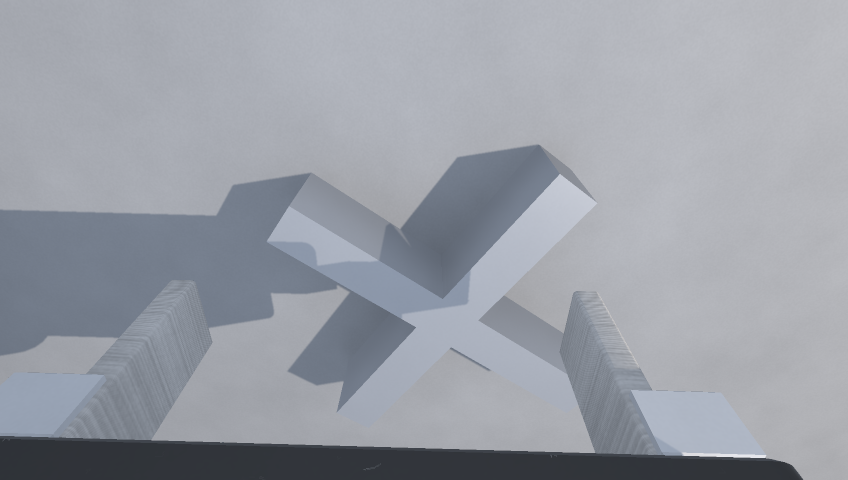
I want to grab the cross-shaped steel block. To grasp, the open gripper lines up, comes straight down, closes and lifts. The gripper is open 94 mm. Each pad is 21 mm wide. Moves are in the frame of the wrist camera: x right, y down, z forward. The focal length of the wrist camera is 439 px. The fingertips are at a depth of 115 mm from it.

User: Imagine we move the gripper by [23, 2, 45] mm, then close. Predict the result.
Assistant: It's held firmly, and lifts cleanly.

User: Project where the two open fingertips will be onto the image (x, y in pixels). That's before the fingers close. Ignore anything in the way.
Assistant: [330, 294] and [588, 301]

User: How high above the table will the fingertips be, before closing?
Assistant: 17 mm
